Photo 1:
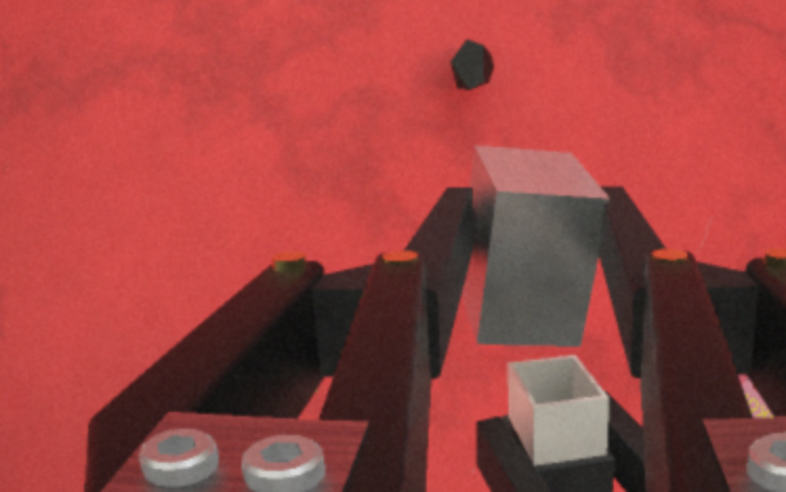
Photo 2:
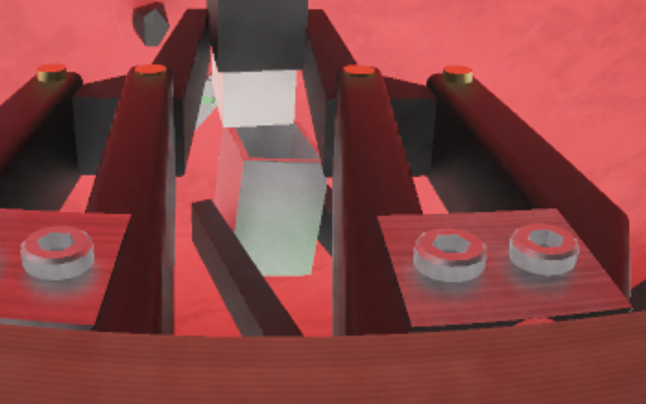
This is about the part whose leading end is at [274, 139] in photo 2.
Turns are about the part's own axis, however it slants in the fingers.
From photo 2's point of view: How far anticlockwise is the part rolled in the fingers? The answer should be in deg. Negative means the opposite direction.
-12
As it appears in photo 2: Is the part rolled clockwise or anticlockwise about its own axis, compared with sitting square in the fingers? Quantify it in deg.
12° clockwise
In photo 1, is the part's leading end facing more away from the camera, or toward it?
Away
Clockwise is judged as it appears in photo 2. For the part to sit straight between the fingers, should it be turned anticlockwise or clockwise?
Anticlockwise
